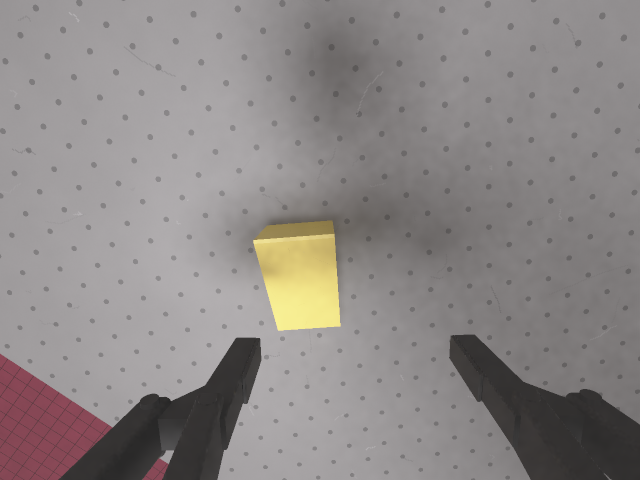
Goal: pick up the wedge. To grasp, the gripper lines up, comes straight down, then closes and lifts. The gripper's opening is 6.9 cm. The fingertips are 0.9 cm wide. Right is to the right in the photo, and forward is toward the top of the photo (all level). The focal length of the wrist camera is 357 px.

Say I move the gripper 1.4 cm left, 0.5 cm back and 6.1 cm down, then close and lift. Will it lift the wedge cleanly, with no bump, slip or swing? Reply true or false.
false

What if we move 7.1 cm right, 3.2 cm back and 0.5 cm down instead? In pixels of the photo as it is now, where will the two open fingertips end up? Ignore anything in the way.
[443, 416] and [619, 414]

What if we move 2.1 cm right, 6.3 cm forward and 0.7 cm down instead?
[317, 175] and [517, 171]

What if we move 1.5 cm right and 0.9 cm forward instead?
[301, 327] and [493, 324]

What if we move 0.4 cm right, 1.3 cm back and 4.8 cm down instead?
[286, 325] and [423, 323]

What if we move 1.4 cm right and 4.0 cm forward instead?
[298, 241] and [500, 238]

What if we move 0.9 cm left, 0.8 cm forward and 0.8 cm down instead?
[240, 320] and [420, 318]

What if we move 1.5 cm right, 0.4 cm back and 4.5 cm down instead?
[308, 309] and [448, 307]
